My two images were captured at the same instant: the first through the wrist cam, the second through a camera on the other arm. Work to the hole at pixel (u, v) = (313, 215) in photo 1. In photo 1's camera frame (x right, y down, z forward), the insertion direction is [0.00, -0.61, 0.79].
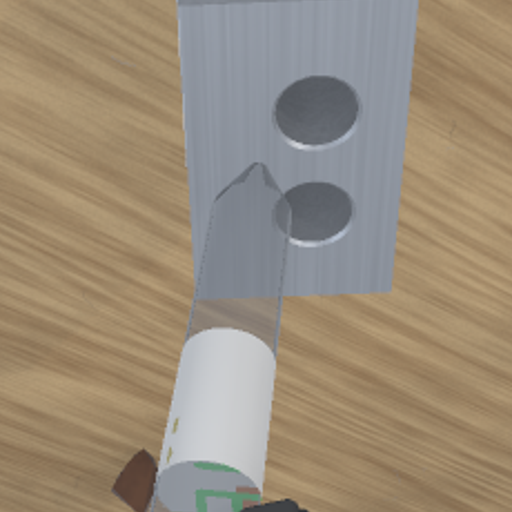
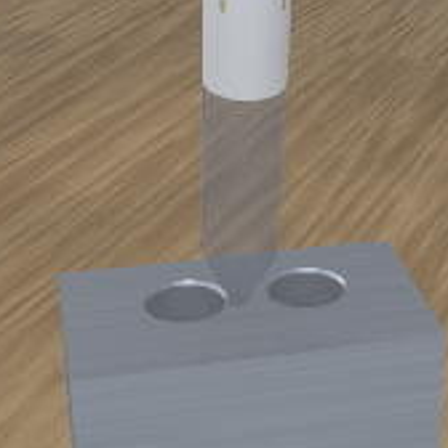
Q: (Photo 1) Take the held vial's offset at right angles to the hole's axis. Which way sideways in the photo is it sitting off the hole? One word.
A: left
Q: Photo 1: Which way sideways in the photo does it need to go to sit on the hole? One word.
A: right
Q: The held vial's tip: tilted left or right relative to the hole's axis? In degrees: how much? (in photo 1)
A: right, 9 degrees
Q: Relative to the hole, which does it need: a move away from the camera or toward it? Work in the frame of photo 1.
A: away
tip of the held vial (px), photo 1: x=258, y=169
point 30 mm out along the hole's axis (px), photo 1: x=334, y=350
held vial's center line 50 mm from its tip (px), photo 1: x=217, y=432
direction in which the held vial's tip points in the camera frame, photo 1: [0.15, -0.62, 0.77]
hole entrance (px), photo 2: x=305, y=286
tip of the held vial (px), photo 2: x=238, y=300
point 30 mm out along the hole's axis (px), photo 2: x=306, y=119
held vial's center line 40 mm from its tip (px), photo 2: x=245, y=73
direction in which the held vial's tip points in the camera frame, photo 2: [-0.10, 0.85, 0.52]
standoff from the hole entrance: 4 mm
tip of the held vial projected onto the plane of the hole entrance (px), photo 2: x=238, y=323
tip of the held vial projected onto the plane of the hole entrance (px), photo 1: x=256, y=153
